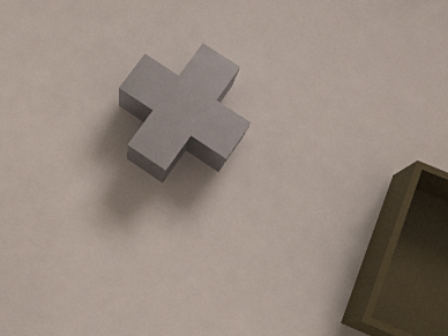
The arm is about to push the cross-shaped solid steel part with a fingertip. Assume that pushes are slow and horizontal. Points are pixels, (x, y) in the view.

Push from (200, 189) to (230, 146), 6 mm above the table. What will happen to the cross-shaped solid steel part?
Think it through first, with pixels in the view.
In the view, it goes mostly up.
The center of mass is at (182, 114). Projected to the push's height, it's at (181, 118).
The push's line passes right of the center of mass.
Pushing up, right of the center of mass, turns it counterclockwise.
Answer: It slides, and turns counterclockwise by about 30° (seen from above).
